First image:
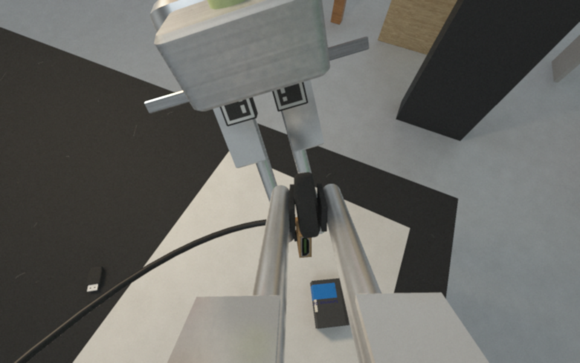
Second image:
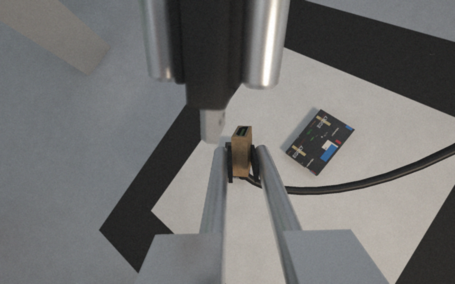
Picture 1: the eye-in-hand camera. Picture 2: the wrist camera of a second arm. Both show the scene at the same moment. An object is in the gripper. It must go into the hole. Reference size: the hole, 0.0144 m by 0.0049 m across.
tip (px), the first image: (304, 184)
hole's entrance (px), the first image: (305, 246)
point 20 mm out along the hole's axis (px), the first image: (309, 268)
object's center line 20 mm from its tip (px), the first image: (306, 202)
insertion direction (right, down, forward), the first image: [-0.08, -0.39, 0.92]
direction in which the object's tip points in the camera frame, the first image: [0.01, -0.39, 0.92]
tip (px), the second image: (213, 132)
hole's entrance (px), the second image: (242, 131)
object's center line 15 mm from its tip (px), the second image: (213, 74)
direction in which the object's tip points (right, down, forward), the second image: [-0.03, 0.90, 0.44]
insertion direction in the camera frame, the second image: [0.06, 0.91, 0.41]
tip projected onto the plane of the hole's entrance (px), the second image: (219, 191)
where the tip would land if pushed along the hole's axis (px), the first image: (300, 171)
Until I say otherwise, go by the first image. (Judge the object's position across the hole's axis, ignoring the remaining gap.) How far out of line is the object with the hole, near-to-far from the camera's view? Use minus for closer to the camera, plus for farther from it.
-52 mm
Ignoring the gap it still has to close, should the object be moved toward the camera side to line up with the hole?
No
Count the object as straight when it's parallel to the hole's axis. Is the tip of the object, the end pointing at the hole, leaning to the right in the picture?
Yes
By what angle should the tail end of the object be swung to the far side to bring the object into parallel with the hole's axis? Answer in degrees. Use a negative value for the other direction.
1
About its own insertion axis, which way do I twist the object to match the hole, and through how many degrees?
Clockwise, through 7 degrees.
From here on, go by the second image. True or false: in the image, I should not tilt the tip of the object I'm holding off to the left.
True
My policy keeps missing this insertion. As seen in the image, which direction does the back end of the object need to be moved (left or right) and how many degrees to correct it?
Left, 5 degrees
